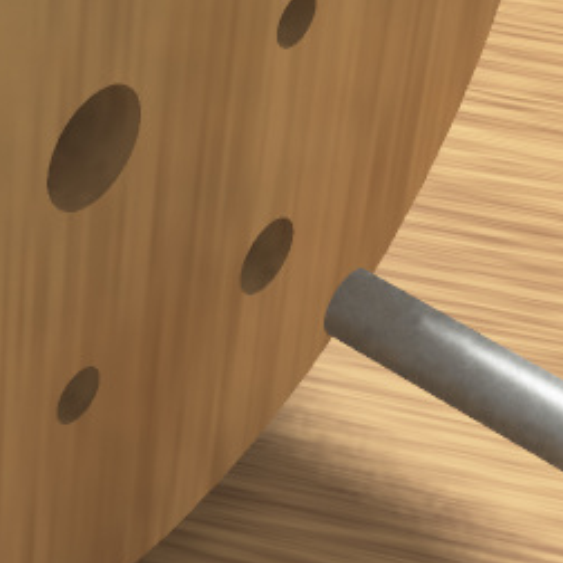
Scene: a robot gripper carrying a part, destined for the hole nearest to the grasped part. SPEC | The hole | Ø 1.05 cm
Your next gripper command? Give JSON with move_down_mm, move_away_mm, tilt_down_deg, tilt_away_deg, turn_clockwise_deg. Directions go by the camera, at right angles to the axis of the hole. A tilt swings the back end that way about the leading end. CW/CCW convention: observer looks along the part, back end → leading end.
{"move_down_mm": 0.0, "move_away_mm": 0.0, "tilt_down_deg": 0, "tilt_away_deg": 0, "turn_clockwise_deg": 0}
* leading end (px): (346, 301)
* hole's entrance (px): (266, 256)
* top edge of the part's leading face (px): (365, 269)
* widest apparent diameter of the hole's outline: 86 px
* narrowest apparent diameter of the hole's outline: 37 px
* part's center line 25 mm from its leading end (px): (528, 406)
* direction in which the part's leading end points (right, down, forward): [-0.72, -0.40, 0.56]
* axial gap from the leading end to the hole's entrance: 12 mm
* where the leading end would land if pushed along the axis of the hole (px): (266, 256)
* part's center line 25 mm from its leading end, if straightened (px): (528, 406)
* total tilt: 0°
